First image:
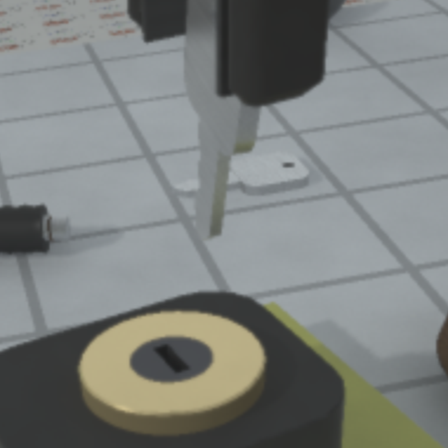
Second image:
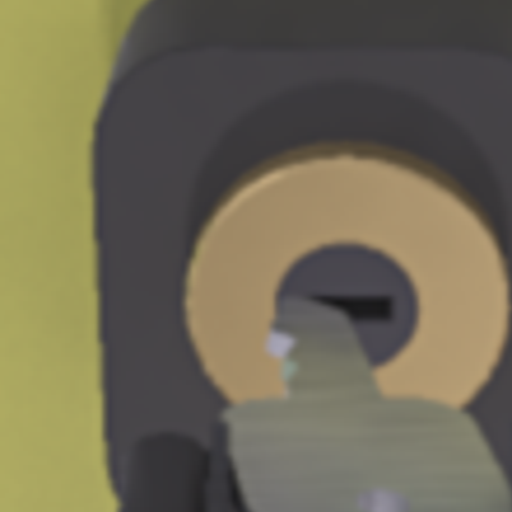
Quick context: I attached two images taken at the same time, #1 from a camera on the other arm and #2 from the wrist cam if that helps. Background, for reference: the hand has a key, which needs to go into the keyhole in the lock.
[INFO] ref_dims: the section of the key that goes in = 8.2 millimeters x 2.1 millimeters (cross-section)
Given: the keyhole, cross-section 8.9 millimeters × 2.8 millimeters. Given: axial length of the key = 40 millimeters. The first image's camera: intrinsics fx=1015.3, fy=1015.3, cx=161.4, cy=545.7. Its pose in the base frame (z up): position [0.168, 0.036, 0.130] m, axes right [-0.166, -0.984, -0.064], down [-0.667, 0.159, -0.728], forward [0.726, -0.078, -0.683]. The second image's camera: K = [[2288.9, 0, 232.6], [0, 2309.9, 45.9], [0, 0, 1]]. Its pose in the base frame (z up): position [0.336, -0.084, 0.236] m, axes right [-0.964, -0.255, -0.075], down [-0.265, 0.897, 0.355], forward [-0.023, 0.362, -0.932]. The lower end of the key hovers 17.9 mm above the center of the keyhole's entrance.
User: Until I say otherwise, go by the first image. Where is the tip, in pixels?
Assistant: (204, 235)
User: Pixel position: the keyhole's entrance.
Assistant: (171, 358)
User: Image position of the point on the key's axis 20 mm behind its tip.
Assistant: (216, 121)
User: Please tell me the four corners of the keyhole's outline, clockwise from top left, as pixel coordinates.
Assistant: (152, 348), (167, 344), (190, 369), (175, 374)
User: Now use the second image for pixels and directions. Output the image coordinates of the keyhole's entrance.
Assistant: (346, 308)
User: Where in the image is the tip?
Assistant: (291, 308)
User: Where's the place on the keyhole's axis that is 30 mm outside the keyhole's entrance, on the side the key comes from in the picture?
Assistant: (336, 472)
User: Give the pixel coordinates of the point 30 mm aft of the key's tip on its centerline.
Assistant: (364, 482)
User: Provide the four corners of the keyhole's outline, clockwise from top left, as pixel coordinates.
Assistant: (300, 295), (392, 296), (392, 322), (301, 320)
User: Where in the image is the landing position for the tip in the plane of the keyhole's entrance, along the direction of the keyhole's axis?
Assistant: (301, 222)
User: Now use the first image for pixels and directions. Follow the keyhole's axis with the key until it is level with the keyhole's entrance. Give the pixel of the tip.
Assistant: (207, 331)
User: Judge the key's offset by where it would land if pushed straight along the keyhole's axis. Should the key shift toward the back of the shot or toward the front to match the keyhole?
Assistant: Toward the front
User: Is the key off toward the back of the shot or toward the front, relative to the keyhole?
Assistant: Toward the back
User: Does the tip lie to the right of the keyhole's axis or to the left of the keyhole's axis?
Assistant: right
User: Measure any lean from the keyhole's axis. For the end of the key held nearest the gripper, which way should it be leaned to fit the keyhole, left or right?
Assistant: left
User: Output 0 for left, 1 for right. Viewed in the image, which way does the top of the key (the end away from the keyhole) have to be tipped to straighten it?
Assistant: 0
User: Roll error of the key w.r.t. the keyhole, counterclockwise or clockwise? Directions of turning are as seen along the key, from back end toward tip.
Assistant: clockwise
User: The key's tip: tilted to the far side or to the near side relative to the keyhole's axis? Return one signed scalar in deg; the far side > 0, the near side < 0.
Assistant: 12
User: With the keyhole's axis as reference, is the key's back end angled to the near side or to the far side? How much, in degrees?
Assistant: near side, 12°
